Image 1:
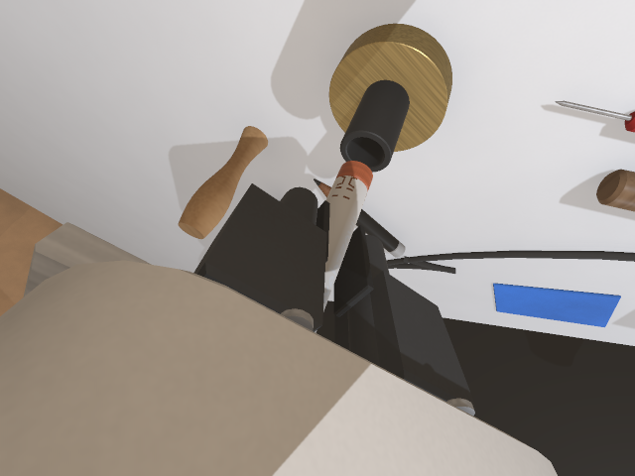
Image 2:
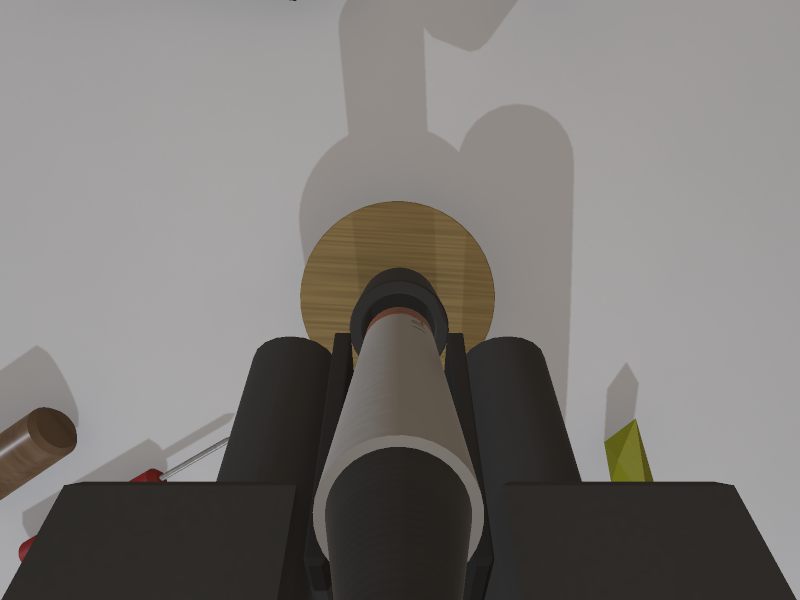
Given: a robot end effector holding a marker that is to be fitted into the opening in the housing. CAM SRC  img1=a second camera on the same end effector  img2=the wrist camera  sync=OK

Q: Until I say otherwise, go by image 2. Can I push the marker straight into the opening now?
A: Yes. It's lined up and straight, so push it straight in.
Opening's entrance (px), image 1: [364, 153]
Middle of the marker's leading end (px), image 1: [357, 171]
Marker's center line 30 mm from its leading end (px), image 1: [331, 234]
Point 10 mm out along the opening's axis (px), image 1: [357, 171]
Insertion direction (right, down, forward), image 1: [0.35, -0.81, 0.46]
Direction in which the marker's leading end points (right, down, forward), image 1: [0.35, -0.81, 0.46]
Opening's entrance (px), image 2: [399, 329]
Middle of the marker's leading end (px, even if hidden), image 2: [399, 339]
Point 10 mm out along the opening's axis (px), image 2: [399, 339]
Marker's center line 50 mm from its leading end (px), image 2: [398, 448]
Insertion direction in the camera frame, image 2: [0.00, -0.14, 0.99]
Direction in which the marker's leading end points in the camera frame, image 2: [0.00, -0.14, 0.99]
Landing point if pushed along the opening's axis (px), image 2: [399, 329]
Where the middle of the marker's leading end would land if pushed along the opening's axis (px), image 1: [364, 153]
